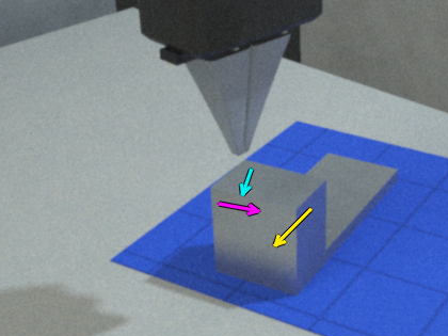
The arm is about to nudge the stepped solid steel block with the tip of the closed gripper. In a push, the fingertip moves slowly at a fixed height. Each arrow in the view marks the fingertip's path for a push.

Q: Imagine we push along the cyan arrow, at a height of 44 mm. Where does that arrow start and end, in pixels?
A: From (251, 169) to (242, 194)

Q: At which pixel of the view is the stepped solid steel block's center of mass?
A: (290, 218)

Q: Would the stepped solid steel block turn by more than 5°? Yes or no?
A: Yes
